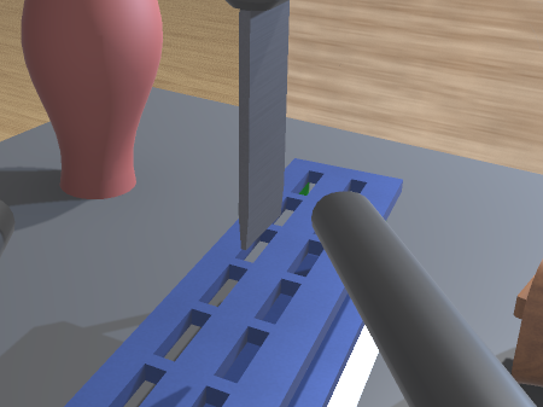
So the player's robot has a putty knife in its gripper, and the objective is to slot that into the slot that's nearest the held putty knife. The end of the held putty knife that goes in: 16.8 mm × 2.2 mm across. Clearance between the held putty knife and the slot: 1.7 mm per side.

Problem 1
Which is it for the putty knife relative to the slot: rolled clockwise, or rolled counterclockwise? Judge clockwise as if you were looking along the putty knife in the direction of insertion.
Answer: Clockwise
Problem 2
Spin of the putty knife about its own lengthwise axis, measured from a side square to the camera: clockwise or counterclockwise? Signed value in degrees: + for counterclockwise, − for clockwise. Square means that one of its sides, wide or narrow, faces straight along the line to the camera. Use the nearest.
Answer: -26
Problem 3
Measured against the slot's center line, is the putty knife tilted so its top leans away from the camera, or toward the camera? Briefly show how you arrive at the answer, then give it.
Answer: If it were straight, the putty knife would be seen about 61° from end-on
It's seen about 58° from end-on
Its top leans 61 - 58 = 3° toward the camera, so its tip points away from the camera
Final answer: Toward
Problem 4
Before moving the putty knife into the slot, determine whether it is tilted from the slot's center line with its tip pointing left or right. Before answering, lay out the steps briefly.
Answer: Tip at (261, 231)
30 mm back along its center line: (263, 102)
If it were straight, that would be at (268, 99)
The difference has a component of 4.5 px left
At about 5.03 px/mm, that's 4.5 / 5.03 = 0.9 mm
Its top leans asin(0.9 / 30) = 2° that way, so its tip points right
Final answer: Right
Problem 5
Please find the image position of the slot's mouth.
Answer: (242, 353)
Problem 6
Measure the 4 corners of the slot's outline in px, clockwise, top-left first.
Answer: (248, 326), (269, 332), (237, 383), (213, 375)
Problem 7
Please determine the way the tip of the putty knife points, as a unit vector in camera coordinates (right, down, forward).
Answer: [0.03, 0.92, 0.40]
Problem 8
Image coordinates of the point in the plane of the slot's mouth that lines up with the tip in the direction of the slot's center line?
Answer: (255, 355)
